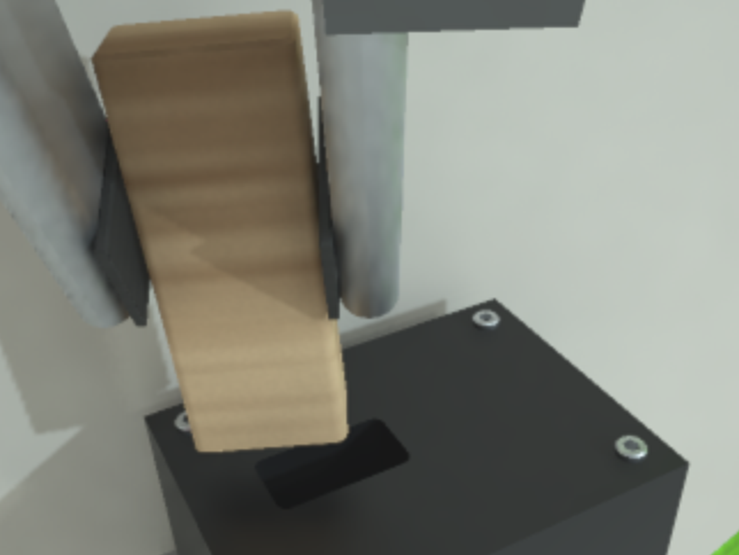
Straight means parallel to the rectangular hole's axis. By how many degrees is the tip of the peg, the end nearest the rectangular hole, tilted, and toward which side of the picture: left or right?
2.8° to the right

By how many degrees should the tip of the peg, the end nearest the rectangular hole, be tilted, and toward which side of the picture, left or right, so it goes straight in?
2.8° to the left

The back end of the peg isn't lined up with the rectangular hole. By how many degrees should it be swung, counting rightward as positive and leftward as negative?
+2.8°

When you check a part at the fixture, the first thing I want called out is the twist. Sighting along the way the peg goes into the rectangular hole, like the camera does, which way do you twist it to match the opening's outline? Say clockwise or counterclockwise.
counterclockwise

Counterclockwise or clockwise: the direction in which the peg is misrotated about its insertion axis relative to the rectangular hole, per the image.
clockwise

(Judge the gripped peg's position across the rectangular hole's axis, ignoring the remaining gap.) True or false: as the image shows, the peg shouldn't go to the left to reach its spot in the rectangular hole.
True

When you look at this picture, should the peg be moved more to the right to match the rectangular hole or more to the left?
right
